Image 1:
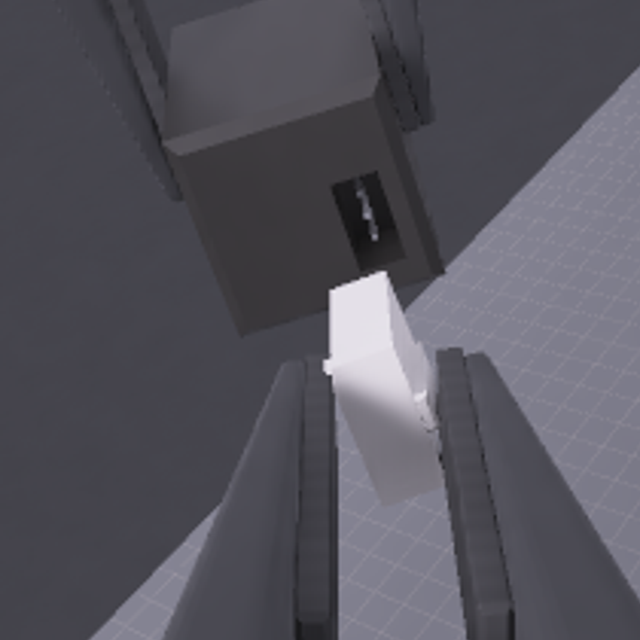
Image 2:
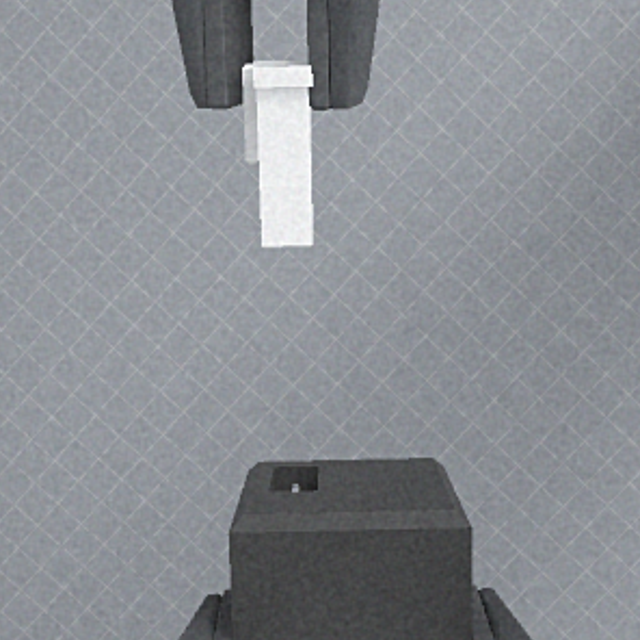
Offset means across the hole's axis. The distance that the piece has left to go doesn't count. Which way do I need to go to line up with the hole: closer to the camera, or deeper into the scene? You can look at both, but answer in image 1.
Deeper into the scene.
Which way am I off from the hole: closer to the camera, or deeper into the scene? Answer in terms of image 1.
Closer to the camera.
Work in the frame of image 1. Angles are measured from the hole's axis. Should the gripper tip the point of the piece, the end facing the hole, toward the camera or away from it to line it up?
Toward the camera
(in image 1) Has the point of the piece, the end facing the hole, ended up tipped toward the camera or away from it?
Away from it
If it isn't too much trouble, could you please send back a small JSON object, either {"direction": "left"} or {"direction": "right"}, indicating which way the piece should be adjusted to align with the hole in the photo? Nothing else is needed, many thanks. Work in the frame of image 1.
{"direction": "right"}
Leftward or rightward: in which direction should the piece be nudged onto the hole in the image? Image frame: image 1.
Rightward
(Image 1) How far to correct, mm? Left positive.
-0.7 mm
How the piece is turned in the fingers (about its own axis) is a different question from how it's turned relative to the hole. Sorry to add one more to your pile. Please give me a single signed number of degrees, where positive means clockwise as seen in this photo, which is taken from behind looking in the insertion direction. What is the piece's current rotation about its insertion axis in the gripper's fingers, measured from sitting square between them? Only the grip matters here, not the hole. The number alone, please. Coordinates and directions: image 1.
-18.2
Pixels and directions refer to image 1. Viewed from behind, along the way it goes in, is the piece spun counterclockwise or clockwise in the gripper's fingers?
counterclockwise
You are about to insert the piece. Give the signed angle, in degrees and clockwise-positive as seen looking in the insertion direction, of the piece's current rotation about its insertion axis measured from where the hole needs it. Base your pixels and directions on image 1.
-3.6°
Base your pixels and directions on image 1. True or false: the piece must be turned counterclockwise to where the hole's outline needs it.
False
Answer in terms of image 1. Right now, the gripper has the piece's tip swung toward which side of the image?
Right
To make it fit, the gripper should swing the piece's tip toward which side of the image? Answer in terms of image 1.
Left
